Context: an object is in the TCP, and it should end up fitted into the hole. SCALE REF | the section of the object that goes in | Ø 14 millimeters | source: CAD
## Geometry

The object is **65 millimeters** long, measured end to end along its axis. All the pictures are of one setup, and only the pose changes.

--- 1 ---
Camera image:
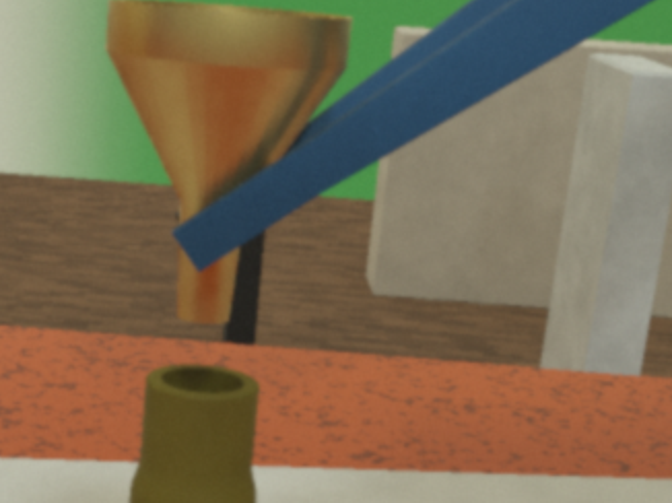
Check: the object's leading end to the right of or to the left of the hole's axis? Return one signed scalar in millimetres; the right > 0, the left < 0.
-1.1
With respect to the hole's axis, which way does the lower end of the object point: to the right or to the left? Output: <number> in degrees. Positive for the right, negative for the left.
0
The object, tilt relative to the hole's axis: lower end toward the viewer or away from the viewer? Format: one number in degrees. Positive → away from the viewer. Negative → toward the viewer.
-2
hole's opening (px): [202, 380]

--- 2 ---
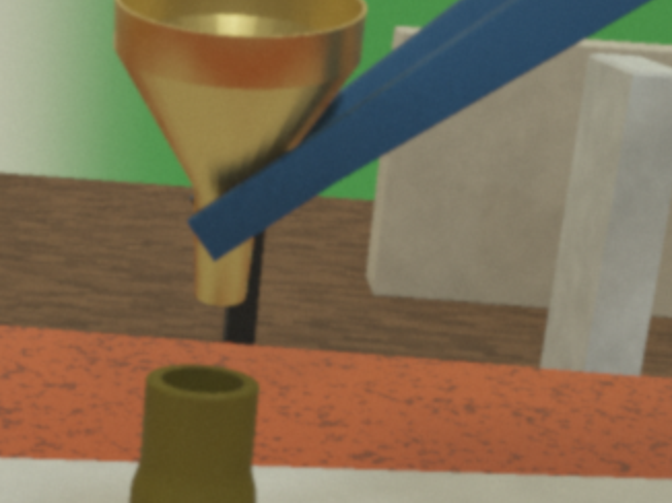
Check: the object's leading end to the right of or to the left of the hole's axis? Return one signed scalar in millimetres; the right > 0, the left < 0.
2.2
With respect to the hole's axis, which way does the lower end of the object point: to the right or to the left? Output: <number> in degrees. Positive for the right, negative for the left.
1
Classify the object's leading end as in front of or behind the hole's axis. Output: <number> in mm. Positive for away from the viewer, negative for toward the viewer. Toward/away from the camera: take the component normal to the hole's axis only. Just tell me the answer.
6.7
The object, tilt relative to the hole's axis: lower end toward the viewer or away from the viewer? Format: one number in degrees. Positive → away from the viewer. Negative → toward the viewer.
12
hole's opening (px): [202, 380]

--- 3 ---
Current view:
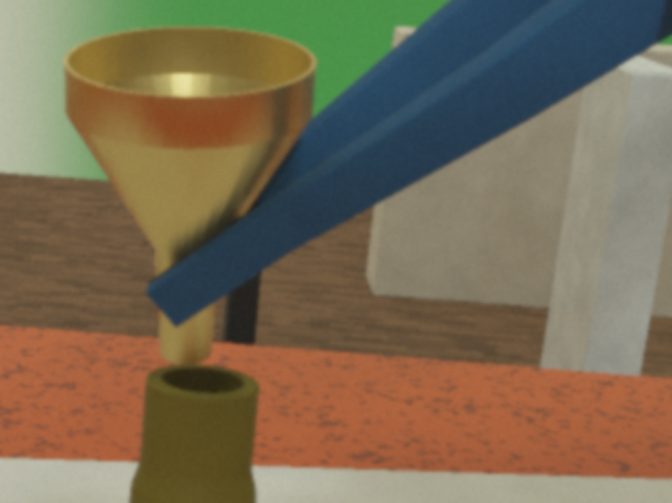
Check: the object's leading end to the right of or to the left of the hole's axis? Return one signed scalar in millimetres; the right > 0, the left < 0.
-4.2
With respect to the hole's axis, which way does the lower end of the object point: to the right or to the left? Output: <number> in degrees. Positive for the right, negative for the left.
3
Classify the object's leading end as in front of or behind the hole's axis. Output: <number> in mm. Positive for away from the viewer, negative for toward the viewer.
0.4
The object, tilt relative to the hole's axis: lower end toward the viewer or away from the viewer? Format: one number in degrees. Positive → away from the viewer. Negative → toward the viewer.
11
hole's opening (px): [202, 380]

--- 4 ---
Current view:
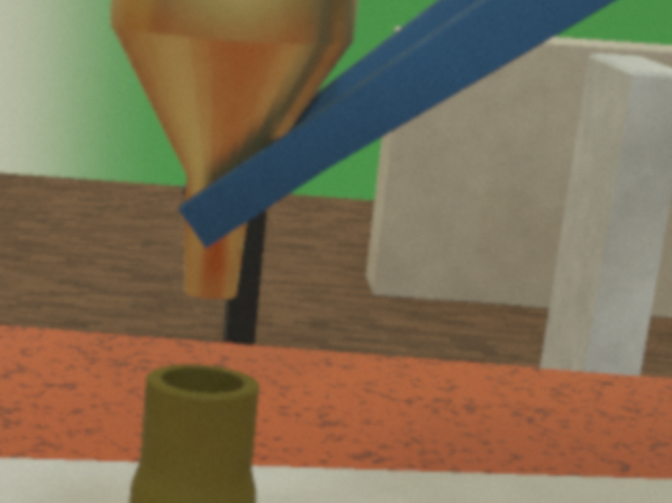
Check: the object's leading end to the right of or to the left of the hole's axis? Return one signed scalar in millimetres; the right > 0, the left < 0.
0.0
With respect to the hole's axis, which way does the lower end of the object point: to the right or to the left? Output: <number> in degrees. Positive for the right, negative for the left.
0
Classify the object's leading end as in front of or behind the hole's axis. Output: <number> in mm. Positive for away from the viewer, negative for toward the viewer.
0.0
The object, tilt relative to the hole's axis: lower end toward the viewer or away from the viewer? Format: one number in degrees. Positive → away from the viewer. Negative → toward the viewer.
0
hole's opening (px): [202, 380]

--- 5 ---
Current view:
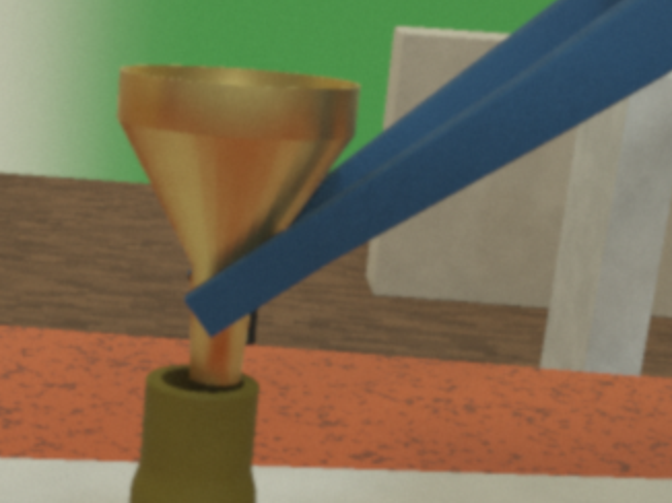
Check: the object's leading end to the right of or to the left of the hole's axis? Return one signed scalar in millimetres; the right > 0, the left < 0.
2.6
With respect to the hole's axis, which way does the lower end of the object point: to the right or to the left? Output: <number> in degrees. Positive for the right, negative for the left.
0
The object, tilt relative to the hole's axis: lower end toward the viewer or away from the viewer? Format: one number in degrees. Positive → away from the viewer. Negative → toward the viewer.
-2
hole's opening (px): [202, 380]

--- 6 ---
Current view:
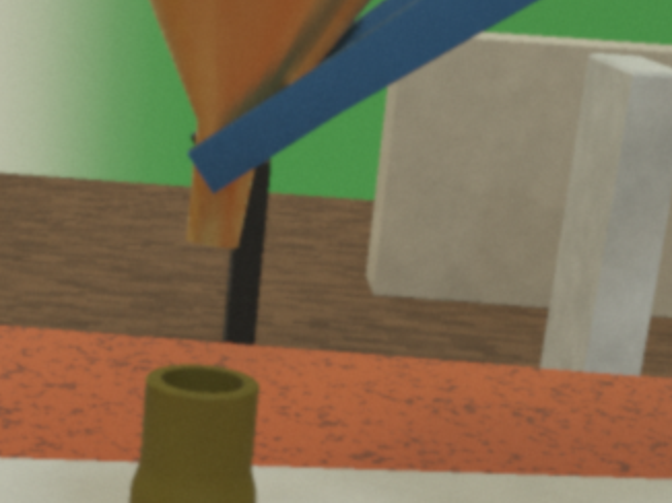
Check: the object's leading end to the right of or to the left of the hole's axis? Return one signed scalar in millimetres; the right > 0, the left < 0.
-0.5
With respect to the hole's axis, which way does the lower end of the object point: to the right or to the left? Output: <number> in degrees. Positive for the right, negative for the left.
-4
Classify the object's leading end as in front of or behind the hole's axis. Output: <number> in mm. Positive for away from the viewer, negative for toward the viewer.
3.4
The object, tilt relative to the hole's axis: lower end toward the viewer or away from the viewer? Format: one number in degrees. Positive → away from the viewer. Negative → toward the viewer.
-5
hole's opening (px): [202, 380]

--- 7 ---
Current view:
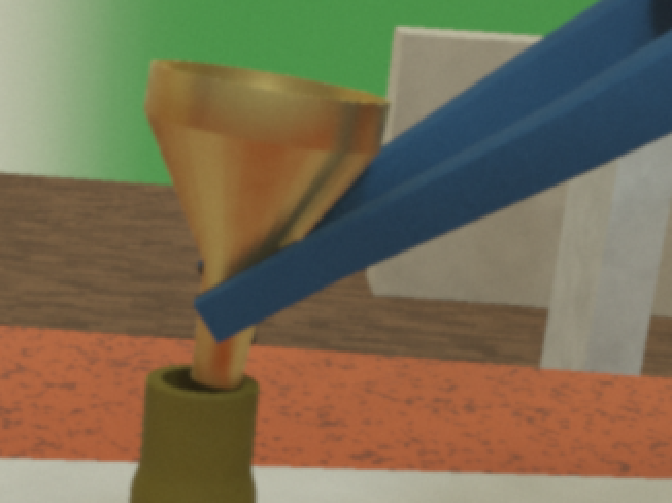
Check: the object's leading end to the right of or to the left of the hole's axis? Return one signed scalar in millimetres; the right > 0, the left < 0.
2.9
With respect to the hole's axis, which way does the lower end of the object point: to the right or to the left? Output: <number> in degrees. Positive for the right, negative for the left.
-5
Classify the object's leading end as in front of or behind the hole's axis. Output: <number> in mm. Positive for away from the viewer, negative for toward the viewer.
-1.4
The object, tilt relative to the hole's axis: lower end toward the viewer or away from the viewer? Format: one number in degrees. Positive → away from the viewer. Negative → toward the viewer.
-2
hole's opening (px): [202, 380]

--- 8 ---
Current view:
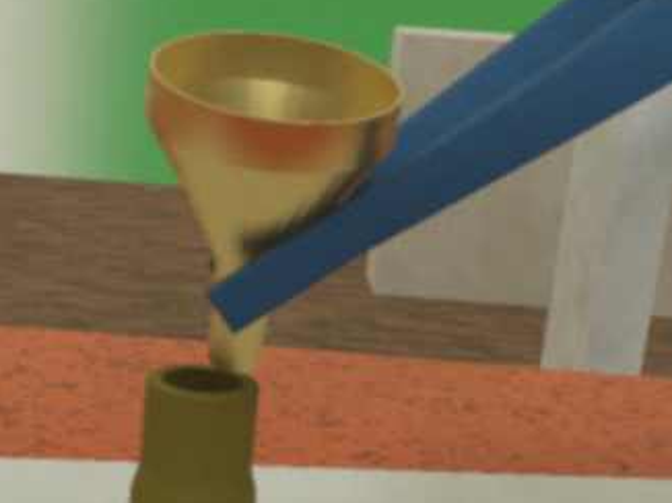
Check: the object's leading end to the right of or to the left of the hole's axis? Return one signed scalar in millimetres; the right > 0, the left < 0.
6.2
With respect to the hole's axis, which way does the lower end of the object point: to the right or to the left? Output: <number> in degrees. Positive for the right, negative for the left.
-3
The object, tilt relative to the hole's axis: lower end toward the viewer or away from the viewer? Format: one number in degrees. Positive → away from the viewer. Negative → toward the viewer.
14
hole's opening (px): [202, 380]
